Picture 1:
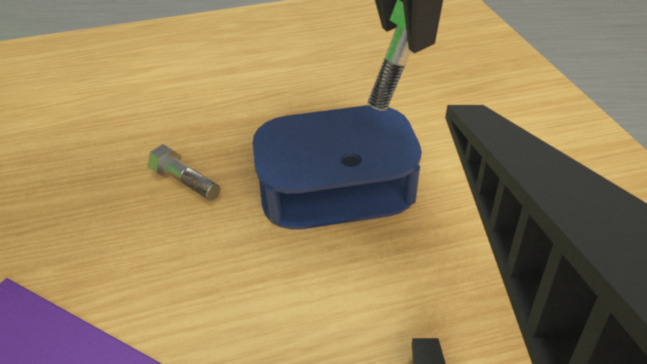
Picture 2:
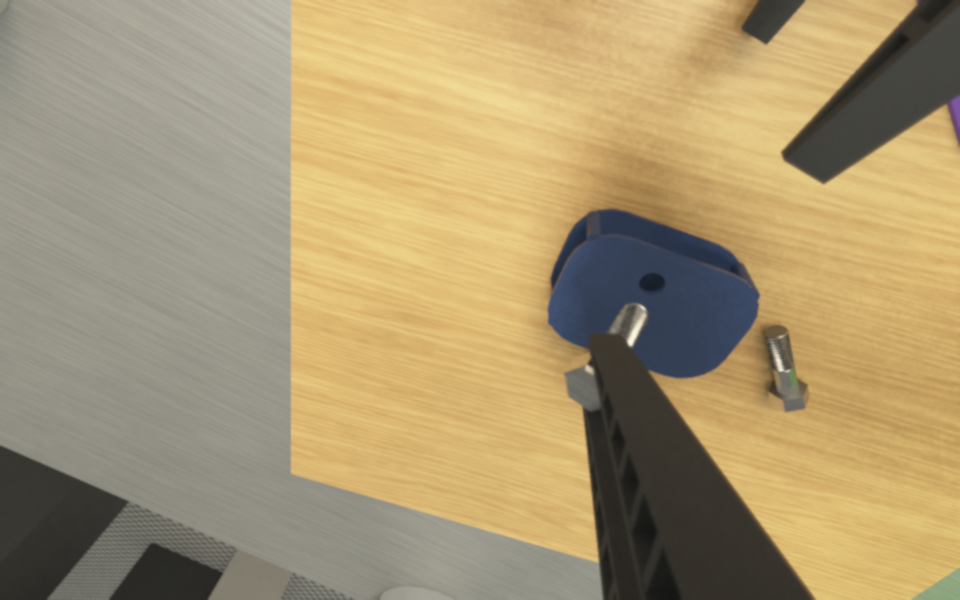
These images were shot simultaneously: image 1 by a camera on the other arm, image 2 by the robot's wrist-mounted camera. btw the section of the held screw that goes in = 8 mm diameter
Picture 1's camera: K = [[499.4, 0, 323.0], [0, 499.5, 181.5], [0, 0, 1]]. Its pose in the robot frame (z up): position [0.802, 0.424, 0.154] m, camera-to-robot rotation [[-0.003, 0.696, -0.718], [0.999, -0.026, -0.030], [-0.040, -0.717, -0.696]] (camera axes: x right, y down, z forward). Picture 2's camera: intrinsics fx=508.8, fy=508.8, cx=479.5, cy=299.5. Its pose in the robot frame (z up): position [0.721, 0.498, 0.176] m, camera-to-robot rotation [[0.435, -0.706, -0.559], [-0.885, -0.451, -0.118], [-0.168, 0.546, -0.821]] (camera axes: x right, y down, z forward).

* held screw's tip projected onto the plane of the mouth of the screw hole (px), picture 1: (374,159)

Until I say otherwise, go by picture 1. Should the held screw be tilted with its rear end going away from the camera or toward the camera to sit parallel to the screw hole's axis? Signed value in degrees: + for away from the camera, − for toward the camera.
-11.2

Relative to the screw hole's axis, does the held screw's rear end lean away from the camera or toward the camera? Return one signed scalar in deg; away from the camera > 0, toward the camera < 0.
11.2
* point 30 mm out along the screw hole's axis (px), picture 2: (663,337)
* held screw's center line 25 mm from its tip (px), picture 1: (403,39)
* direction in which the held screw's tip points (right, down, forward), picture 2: [0.52, -0.47, 0.71]
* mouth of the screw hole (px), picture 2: (651,283)
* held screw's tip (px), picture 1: (377,105)
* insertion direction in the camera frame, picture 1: [0.04, 0.72, 0.70]
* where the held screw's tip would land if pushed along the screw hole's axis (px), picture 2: (628,270)

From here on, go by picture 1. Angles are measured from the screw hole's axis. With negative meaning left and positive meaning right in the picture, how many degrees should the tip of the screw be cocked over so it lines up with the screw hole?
18.6°

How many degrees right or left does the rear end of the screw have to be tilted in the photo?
18.6° left.
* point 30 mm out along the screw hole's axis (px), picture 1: (351,96)
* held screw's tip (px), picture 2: (635,314)
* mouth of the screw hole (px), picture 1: (351,159)
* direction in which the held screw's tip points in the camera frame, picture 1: [-0.29, 0.79, 0.54]
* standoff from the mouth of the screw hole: 25.8 mm

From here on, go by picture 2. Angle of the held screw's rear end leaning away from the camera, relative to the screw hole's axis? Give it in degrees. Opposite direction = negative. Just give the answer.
-7.0

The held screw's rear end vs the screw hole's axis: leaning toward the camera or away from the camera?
toward
